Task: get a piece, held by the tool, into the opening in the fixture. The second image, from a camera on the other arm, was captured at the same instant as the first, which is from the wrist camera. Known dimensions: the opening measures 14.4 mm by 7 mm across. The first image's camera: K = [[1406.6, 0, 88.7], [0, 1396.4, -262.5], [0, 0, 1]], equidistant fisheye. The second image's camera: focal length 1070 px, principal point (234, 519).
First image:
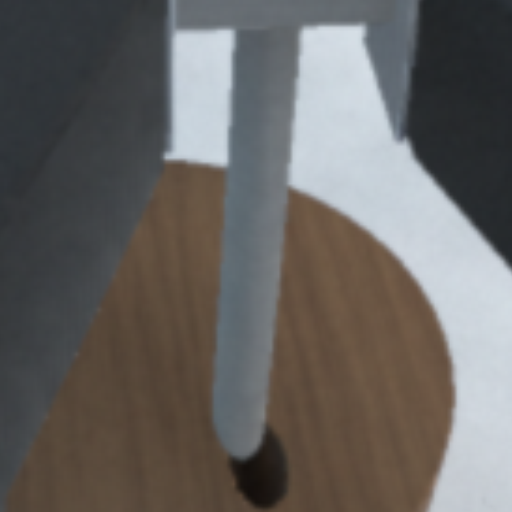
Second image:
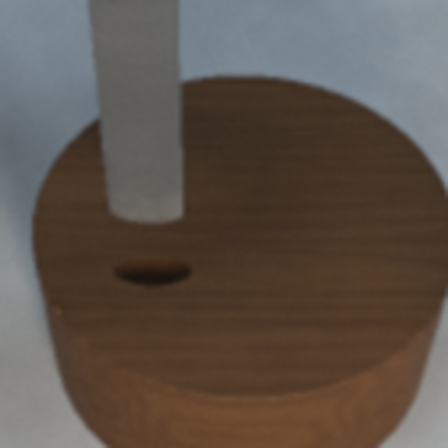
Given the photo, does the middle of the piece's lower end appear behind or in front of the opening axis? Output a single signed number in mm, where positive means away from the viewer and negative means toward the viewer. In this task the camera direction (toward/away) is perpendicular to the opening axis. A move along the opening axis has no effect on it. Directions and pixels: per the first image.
-1.5
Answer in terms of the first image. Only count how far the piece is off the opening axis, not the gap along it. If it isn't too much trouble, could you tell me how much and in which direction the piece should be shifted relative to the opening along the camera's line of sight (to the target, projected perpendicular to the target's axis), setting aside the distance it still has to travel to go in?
1.5 mm away from the camera
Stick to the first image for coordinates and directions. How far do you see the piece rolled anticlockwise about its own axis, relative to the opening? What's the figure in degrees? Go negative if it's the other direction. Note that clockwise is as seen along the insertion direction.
-4
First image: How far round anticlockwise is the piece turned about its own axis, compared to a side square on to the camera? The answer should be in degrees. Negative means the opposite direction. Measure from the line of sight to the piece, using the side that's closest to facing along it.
8
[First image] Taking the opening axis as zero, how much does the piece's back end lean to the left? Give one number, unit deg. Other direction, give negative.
1
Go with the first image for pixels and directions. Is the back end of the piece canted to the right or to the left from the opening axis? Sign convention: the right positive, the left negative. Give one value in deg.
-1
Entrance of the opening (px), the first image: (257, 462)
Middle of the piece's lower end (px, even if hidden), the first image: (237, 417)
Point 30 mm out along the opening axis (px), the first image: (277, 314)
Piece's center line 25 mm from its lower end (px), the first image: (249, 282)
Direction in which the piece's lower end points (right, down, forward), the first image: [0.02, 0.90, 0.44]
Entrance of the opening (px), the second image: (152, 270)
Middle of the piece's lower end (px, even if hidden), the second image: (146, 213)
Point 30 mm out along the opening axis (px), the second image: (143, 148)
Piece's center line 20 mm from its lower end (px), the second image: (140, 125)
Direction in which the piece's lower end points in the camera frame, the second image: [-0.03, 0.47, 0.88]
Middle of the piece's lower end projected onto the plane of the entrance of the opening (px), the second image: (149, 256)
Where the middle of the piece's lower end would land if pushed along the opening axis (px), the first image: (231, 469)
